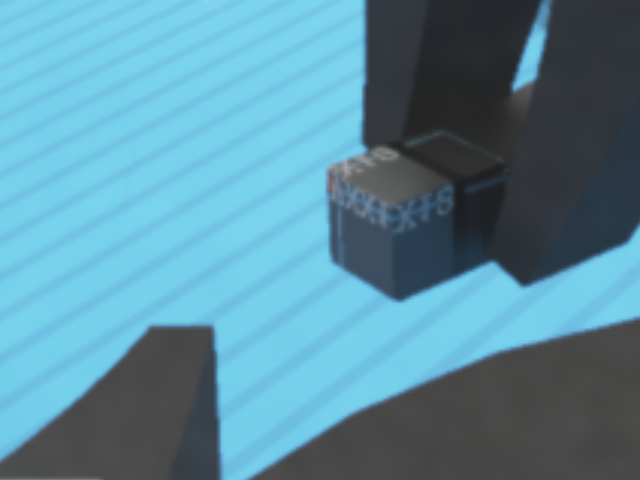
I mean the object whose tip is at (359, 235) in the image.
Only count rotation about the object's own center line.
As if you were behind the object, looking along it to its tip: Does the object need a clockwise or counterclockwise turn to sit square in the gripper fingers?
Counterclockwise
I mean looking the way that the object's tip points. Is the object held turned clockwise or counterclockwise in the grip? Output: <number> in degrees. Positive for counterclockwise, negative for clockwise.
-16
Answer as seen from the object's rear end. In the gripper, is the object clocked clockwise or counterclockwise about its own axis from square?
Clockwise
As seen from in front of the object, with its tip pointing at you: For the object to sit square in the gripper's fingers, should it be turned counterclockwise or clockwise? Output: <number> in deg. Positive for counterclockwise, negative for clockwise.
-16
